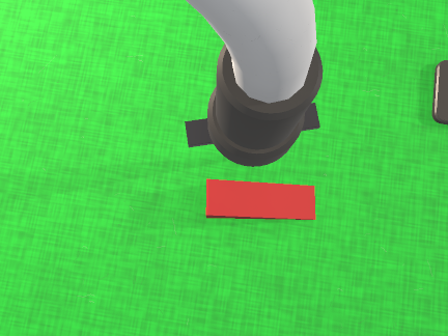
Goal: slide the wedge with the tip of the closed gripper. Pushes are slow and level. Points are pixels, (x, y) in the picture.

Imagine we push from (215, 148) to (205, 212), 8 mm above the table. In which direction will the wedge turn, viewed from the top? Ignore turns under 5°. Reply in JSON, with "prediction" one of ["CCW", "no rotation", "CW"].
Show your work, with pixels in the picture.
In the picture, it goes mostly down.
The center of mass is at (246, 200).
The push's line passes left of the center of mass.
Pushing down, left of the center of mass, turns it counterclockwise.
Answer: {"prediction": "CCW"}
